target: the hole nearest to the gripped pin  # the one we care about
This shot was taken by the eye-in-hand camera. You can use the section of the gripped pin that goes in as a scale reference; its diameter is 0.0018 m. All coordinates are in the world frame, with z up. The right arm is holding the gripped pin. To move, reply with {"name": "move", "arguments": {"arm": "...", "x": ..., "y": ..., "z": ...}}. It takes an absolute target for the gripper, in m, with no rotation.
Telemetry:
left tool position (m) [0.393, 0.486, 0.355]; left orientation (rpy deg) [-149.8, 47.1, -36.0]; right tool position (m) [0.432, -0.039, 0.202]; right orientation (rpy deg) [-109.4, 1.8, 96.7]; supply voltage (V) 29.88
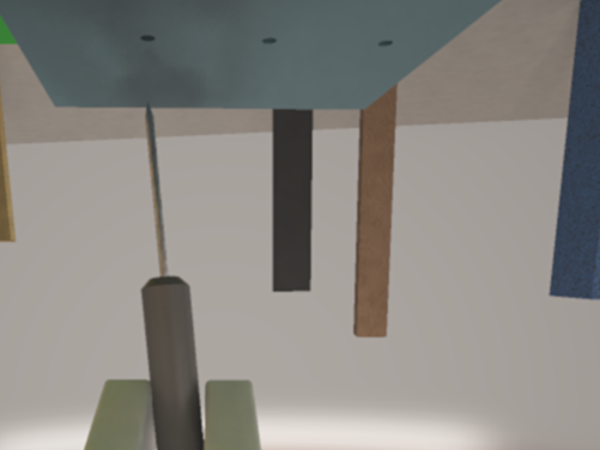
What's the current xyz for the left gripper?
[0.393, 0.486, 0.355]

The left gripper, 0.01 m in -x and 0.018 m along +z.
{"name": "move", "arguments": {"arm": "left", "x": 0.383, "y": 0.486, "z": 0.373}}

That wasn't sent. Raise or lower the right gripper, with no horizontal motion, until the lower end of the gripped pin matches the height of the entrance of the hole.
{"name": "move", "arguments": {"arm": "right", "x": 0.432, "y": -0.039, "z": 0.190}}
